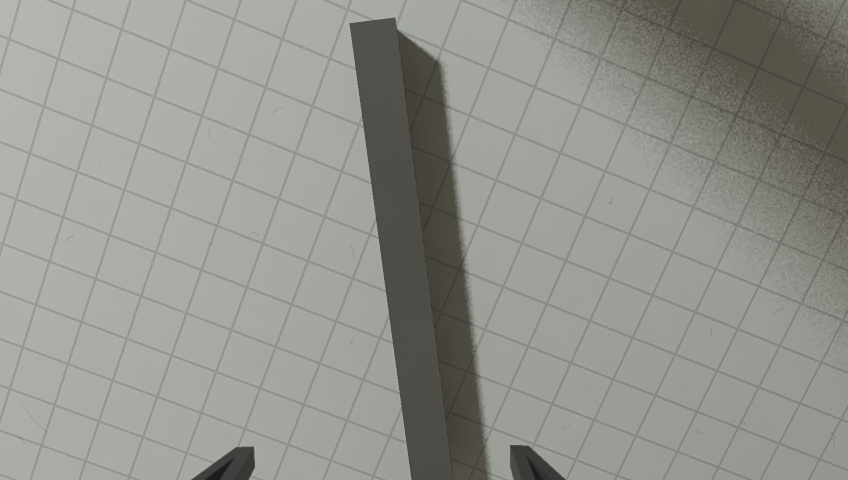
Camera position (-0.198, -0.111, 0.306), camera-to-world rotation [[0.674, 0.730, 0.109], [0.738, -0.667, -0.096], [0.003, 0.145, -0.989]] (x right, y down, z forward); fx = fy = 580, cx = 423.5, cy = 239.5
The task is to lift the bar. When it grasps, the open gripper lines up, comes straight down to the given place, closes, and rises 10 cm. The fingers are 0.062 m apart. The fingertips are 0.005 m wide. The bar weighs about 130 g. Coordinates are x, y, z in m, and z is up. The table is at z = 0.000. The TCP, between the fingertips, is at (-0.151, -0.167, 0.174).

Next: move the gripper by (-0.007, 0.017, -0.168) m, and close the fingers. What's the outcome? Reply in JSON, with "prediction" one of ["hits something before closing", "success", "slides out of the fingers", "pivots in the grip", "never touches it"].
{"prediction": "success"}
